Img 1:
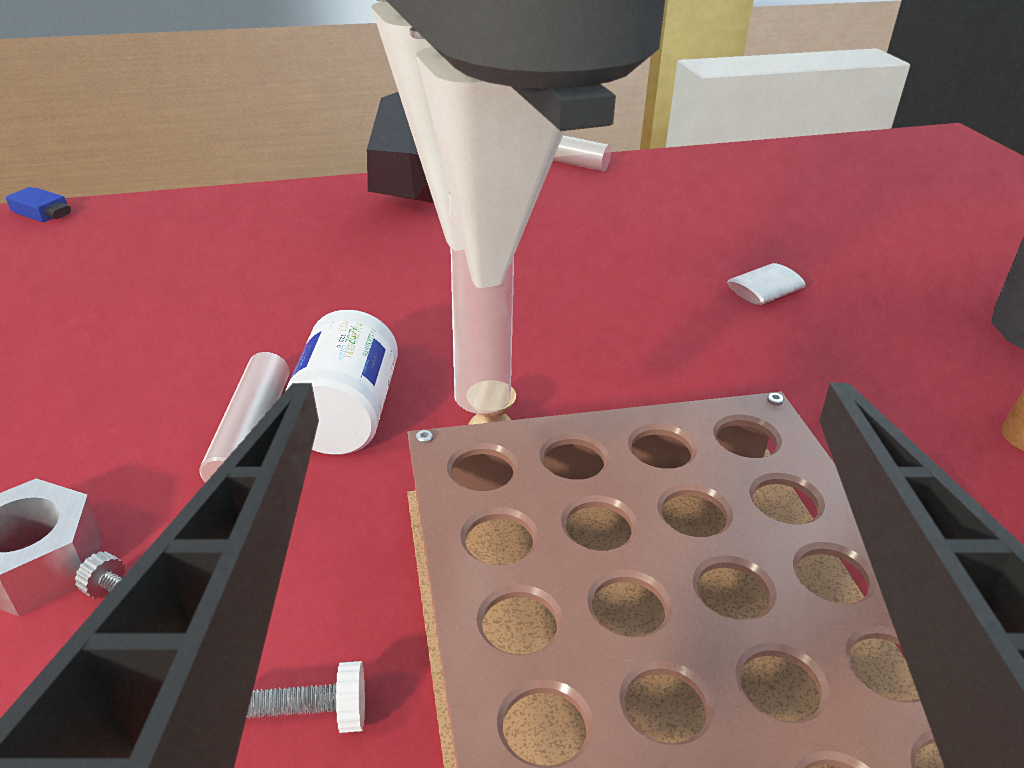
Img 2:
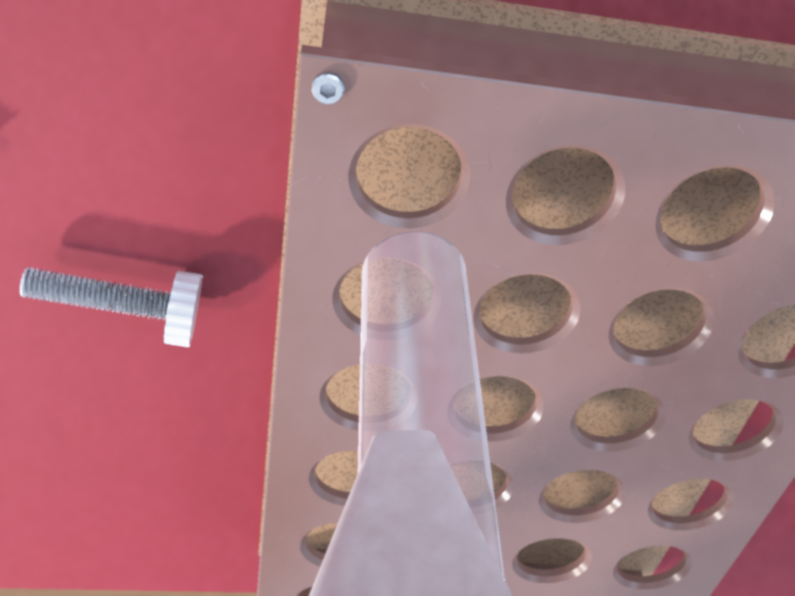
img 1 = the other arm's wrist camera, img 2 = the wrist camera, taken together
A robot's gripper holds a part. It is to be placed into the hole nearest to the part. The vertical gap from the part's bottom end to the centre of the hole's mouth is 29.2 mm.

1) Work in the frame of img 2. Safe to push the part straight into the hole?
Yes. It's lined up and straight, so guide it straight in.
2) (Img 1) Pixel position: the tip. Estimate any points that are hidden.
(482, 398)
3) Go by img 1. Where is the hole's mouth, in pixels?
(482, 466)
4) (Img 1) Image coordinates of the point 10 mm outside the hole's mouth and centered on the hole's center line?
(482, 443)
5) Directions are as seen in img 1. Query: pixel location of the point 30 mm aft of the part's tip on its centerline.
(482, 318)
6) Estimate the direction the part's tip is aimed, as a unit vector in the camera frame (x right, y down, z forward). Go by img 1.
[-0.03, 0.79, 0.61]
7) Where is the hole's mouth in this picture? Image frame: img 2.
(409, 178)
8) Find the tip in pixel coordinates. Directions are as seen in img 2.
(413, 270)
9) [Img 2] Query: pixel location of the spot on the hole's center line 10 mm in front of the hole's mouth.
(410, 207)
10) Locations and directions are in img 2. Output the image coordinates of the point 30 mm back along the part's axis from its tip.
(420, 397)
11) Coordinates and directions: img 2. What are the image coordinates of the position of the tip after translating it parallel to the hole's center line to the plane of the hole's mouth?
(409, 178)
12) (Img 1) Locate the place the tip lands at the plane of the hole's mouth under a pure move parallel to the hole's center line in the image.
(482, 466)
